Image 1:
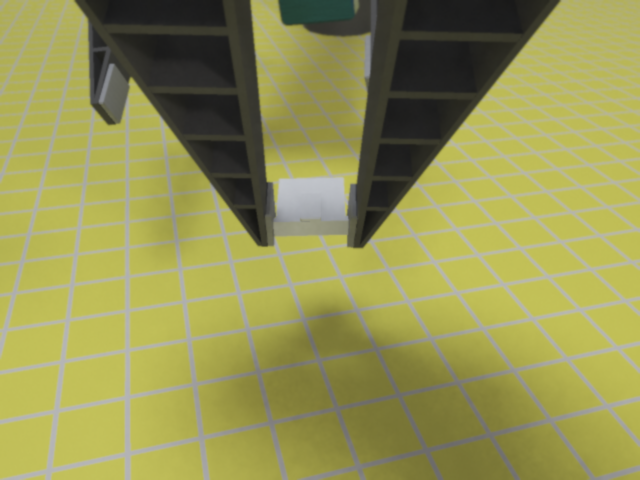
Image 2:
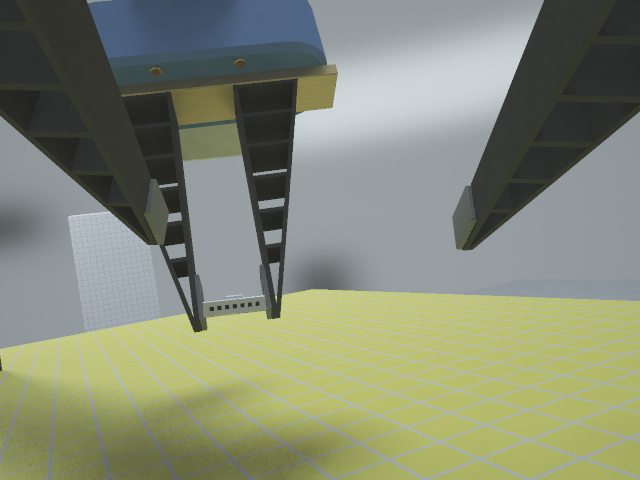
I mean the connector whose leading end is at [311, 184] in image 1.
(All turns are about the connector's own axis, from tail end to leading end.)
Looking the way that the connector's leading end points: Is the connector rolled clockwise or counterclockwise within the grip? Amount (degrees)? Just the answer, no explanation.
Counterclockwise, 3°
